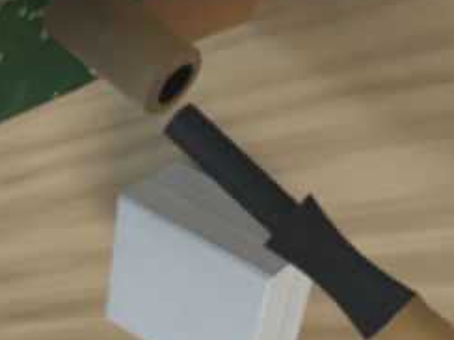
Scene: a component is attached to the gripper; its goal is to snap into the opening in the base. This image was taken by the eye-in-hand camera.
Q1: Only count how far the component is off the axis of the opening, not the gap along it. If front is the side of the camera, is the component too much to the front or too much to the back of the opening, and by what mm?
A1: Too much to the front, 1.6 mm.
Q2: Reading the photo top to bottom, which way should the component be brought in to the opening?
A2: Toward the top
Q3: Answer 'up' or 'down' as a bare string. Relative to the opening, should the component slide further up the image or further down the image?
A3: up
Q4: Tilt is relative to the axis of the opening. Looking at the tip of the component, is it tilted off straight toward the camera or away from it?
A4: Toward
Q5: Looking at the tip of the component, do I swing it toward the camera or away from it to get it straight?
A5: Away
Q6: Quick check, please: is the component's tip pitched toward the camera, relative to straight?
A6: Yes
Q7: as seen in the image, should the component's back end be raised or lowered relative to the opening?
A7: it should be raised.
